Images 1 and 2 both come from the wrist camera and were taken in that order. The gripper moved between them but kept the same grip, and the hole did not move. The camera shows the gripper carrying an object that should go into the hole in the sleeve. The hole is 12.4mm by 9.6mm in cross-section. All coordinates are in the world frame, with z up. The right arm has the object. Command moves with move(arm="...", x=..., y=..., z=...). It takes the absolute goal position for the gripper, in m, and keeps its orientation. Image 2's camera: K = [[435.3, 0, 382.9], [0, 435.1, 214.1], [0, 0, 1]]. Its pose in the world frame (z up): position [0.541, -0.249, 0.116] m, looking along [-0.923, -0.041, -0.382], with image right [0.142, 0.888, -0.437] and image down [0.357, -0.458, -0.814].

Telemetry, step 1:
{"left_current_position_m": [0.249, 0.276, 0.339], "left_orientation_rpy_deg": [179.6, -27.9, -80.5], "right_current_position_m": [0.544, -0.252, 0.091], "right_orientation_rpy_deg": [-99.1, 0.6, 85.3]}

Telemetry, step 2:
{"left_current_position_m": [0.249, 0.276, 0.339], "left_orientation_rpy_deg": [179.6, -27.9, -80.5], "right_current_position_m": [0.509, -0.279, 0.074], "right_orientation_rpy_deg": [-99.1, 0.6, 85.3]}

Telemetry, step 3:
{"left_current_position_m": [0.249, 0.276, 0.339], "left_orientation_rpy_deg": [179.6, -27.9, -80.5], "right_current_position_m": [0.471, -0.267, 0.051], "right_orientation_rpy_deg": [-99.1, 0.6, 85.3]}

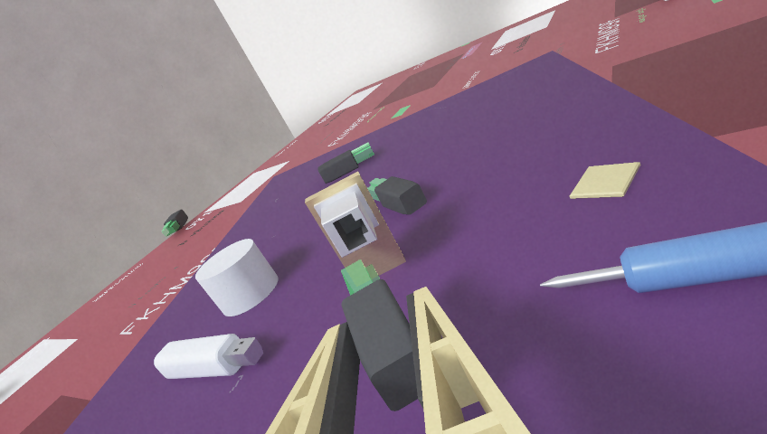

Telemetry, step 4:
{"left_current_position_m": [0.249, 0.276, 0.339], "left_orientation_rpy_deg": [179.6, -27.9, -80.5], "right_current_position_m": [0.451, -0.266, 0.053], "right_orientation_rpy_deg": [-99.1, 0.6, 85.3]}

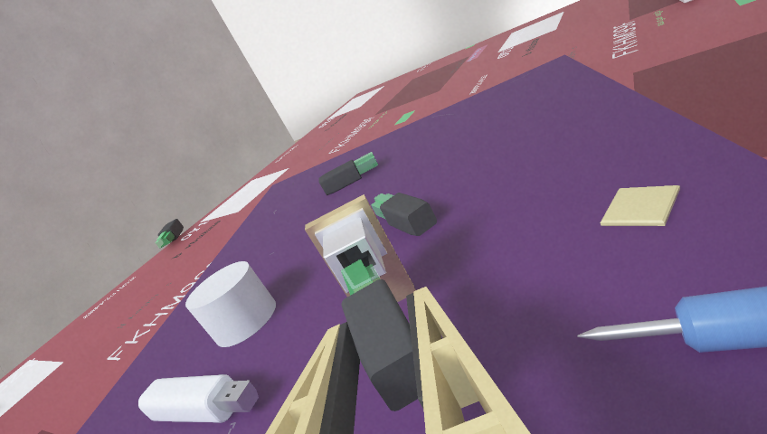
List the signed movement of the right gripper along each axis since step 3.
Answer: [-0.020, 0.001, 0.002]
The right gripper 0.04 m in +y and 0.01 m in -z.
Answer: move(arm="right", x=0.451, y=-0.226, z=0.043)
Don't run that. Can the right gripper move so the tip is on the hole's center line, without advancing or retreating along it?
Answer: move(arm="right", x=0.451, y=-0.266, z=0.054)
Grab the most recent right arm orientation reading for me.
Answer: [-99.1, 0.6, 85.3]
